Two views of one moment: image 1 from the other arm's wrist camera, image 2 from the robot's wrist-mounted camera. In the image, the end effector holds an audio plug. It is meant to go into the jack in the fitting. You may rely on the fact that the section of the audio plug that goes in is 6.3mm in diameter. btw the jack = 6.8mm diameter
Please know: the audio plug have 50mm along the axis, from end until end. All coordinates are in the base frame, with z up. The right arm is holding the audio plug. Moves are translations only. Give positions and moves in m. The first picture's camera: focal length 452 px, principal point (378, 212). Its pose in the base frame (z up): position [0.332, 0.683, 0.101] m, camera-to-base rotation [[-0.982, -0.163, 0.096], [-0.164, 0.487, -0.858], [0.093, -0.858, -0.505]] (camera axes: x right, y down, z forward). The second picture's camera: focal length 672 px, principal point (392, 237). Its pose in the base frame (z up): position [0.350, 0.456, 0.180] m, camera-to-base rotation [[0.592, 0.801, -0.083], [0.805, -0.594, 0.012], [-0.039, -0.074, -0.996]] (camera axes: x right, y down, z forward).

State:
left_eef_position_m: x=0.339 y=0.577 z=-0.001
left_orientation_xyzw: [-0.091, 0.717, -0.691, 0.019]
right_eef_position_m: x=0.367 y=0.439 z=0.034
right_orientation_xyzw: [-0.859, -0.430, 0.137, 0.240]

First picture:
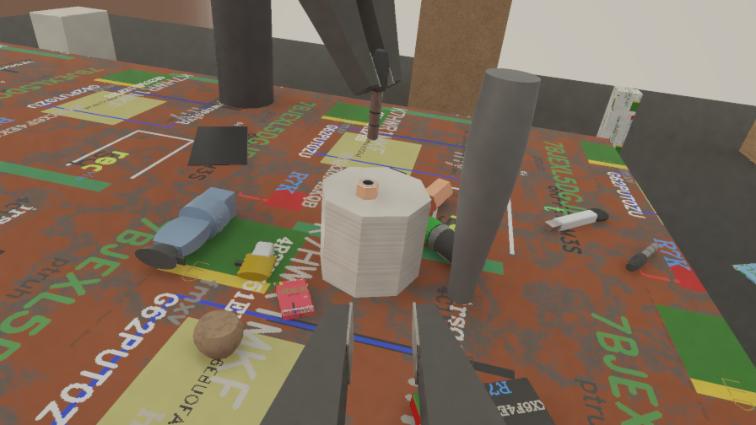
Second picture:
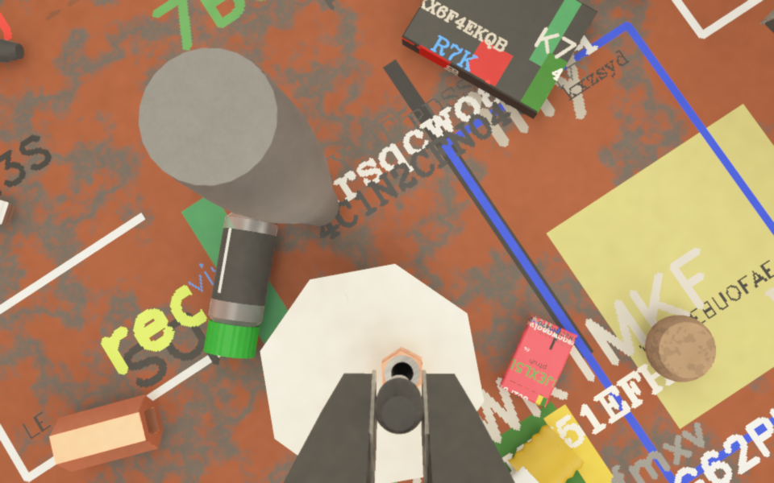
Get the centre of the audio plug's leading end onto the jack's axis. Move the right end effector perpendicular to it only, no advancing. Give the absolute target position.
x=0.367 y=0.439 z=0.034
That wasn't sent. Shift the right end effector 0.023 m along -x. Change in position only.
x=-0.023 y=0.000 z=0.000
